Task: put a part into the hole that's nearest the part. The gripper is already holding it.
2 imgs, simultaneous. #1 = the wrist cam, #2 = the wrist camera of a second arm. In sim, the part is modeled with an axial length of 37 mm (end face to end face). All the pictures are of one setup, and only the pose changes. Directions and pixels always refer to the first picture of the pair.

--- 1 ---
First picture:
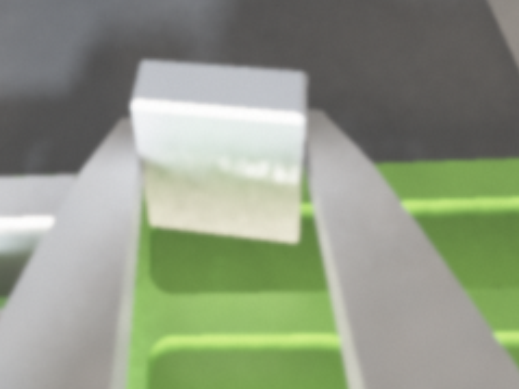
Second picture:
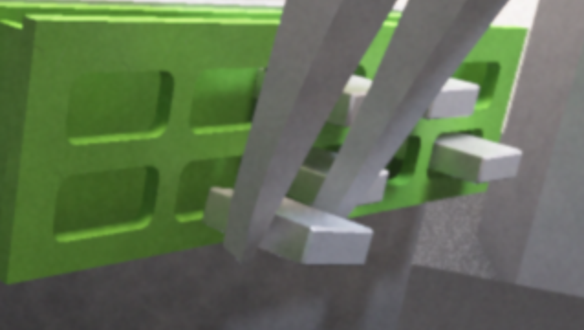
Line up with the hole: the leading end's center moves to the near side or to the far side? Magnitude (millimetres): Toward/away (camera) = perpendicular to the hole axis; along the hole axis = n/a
5 mm to the near side
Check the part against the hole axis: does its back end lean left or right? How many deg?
1° right
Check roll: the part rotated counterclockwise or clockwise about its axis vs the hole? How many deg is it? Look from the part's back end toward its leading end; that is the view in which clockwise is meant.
9° clockwise
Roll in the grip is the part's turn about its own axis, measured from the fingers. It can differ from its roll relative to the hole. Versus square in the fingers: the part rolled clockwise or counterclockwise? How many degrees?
9° clockwise
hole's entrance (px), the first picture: [242, 247]
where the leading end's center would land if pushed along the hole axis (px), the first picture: [226, 225]

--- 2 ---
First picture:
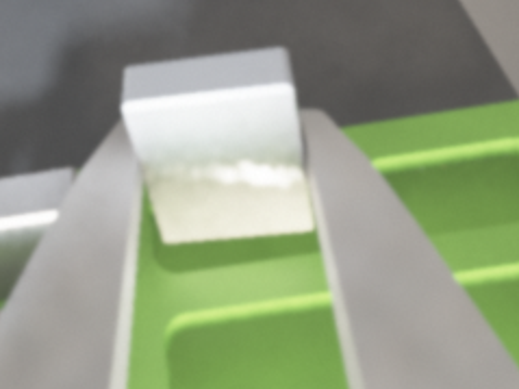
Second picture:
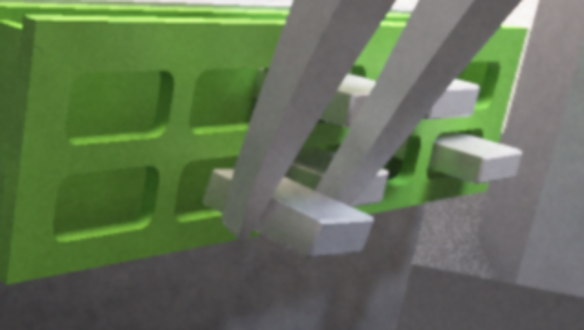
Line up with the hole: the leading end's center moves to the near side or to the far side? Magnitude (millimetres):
2 mm to the far side
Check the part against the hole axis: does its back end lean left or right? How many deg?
4° left
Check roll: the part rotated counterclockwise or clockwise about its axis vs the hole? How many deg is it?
7° clockwise
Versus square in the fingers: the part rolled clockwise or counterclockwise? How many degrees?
0°
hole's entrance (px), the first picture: [241, 220]
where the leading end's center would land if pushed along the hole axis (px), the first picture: [238, 228]

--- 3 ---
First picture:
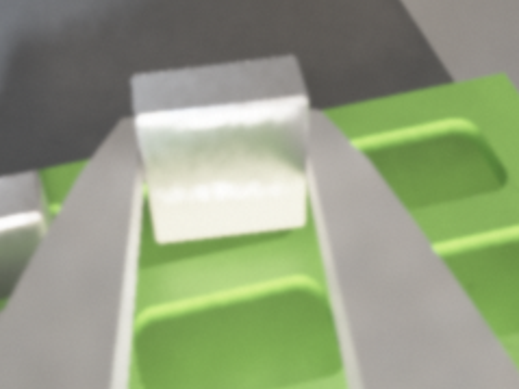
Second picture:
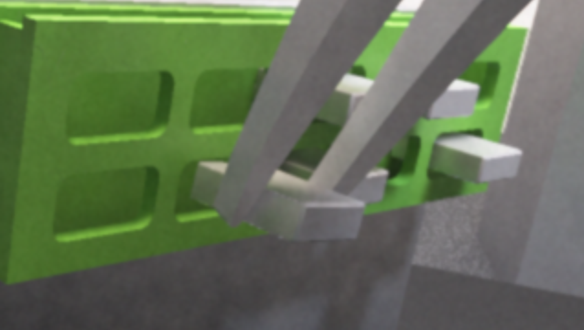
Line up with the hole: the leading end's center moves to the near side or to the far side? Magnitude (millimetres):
3 mm to the far side
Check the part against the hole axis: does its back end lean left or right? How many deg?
1° left
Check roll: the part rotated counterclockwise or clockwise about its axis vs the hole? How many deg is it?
6° clockwise
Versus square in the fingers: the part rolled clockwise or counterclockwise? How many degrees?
6° counterclockwise
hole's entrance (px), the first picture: [201, 212]
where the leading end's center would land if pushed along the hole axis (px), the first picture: [227, 225]

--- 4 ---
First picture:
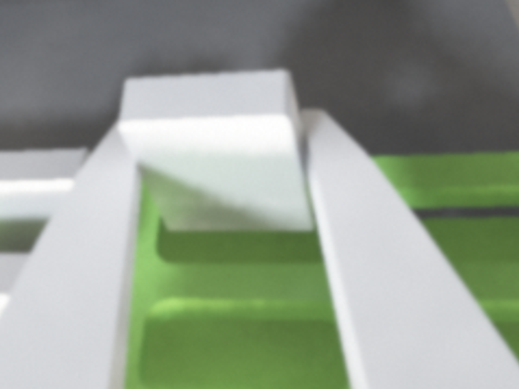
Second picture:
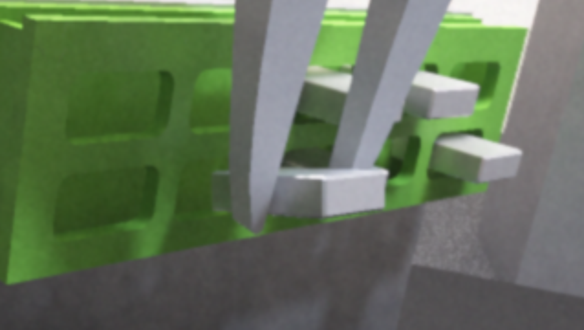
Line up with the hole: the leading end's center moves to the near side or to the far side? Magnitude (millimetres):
2 mm to the far side
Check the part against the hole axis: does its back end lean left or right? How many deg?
5° left
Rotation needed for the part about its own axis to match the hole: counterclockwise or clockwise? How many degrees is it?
2° counterclockwise
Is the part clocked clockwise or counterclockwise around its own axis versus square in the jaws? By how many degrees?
5° clockwise
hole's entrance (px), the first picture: [244, 226]
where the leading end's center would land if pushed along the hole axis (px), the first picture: [245, 235]
